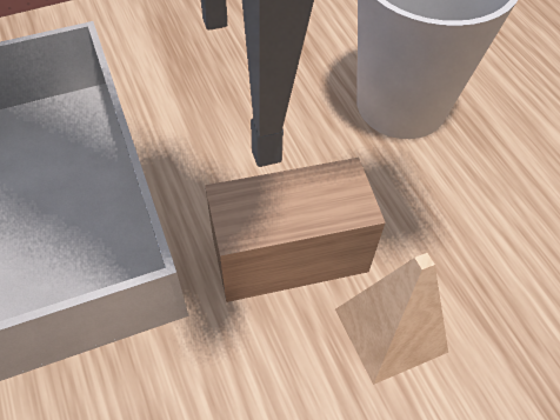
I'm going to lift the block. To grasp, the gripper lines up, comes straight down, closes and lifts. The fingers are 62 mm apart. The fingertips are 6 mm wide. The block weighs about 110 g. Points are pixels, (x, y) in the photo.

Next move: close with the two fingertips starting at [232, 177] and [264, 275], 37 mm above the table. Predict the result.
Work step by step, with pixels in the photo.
Way in: clear.
The fingers overlap it by 15 mm from their tips.
Width at the pads: 42 mm
Once gripped, the pads press on it about 5° from head-on.
Weight: about 110 g
Center of mass: [291, 231], 23 mm horizontally from the middle of where it's gripped
The pads can hold that.
Answer: It's held firmly, and lifts cleanly.
